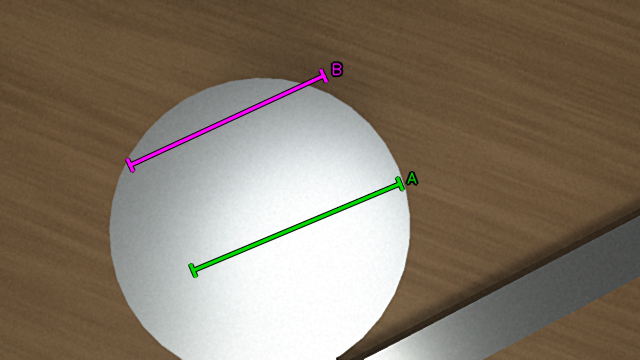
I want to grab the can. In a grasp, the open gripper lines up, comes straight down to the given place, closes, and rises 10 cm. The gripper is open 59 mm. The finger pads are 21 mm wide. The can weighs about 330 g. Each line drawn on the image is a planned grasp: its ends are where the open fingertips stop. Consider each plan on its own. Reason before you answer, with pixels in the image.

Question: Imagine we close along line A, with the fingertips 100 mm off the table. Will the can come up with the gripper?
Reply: Open fingertips: [193, 270] and [400, 183]
Way in: a finger hits the can at [175, 321].
Answer: No

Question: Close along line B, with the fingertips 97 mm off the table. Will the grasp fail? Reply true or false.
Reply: Open fingertips: [130, 165] and [323, 75]
Way in: clear.
The fingers overlap it by 25 mm from their tips.
They meet a corner or a slope.
That's too steep for friction to hold.
Answer: true
